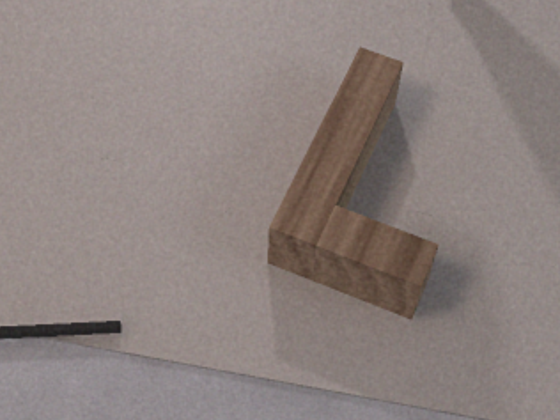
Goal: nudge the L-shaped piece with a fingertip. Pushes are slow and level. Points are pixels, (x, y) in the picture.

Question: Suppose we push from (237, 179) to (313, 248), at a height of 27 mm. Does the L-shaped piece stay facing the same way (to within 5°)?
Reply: No
